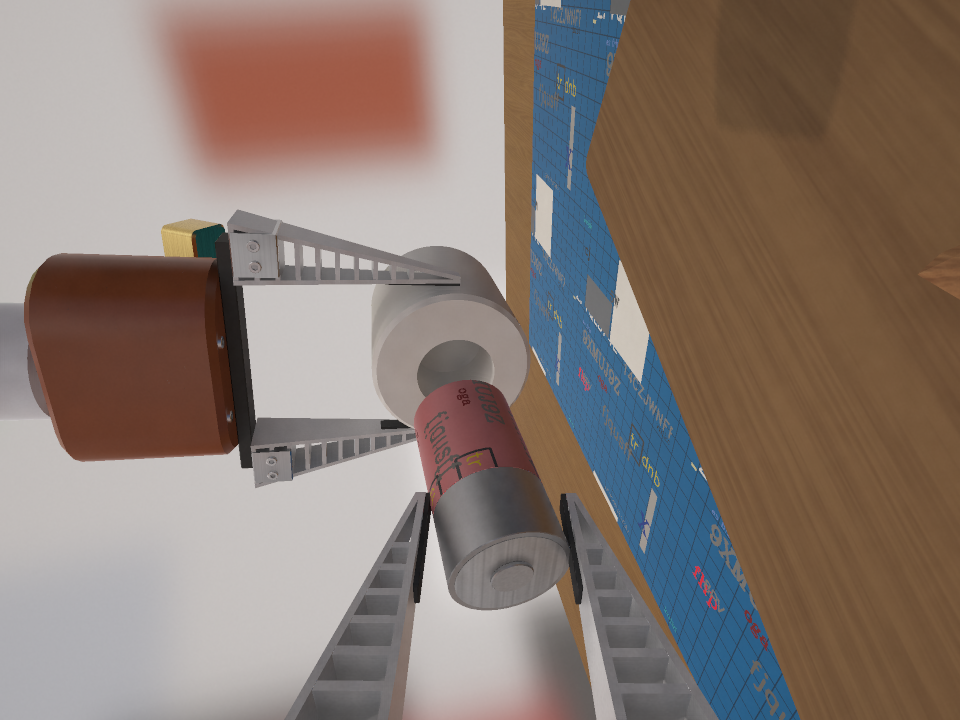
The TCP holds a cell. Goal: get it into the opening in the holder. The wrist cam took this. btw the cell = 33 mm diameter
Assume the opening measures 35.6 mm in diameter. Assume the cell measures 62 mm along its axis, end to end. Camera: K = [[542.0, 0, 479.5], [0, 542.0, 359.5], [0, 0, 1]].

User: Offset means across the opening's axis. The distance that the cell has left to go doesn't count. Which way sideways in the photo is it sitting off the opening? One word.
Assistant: left
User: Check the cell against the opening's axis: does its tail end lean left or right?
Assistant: Right
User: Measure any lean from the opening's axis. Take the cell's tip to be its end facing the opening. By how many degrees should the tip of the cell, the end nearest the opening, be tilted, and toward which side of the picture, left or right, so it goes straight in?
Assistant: 2° to the right
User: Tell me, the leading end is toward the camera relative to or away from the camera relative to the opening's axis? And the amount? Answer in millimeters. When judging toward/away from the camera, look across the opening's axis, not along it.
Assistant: Toward, 17.4 mm
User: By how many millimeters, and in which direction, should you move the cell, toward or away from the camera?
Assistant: 17.4 mm away from the camera
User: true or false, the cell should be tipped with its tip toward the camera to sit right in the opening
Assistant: false
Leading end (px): [461, 417]
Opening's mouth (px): [456, 375]
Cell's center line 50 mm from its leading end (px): [500, 538]
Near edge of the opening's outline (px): [446, 341]
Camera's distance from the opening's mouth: 24.6 cm
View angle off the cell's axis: 44°
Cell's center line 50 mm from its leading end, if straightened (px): [489, 521]
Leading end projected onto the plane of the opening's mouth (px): [441, 343]
